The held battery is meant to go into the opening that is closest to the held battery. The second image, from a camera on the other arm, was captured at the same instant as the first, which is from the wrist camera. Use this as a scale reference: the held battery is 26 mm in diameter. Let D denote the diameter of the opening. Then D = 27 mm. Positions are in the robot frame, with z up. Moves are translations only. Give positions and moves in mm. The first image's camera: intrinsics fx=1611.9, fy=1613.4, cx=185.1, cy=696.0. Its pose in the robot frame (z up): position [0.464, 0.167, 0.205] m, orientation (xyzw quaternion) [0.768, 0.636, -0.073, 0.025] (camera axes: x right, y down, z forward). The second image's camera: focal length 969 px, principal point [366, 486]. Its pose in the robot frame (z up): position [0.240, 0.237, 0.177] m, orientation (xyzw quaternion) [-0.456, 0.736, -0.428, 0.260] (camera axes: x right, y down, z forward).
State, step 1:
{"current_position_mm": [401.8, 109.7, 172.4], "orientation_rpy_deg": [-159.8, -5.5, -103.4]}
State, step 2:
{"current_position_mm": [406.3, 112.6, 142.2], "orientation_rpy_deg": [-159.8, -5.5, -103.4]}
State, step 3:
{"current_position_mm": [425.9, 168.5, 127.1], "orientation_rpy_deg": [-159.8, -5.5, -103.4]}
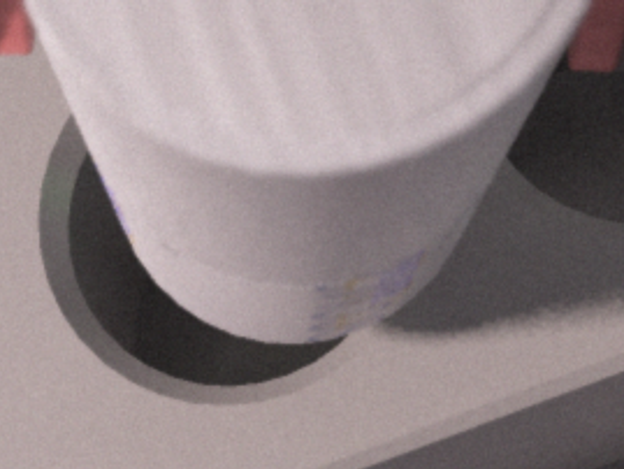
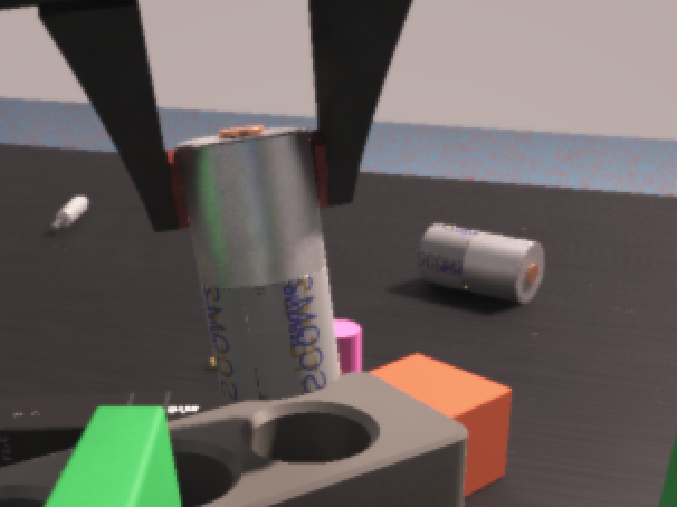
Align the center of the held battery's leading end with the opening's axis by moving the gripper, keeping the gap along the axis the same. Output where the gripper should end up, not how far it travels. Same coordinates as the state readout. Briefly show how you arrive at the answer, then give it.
Now at [425.9, 168.5, 127.1]
Move by [-1.9, -5.8, 0.0]
x: 425.9 - 1.9 = 424.0
y: 168.5 - 5.8 = 162.7
z: 127.1 + 0.0 = 127.1
Final answer: [424.0, 162.7, 127.1]
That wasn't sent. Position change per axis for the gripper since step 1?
[24.1, 58.8, -45.3]
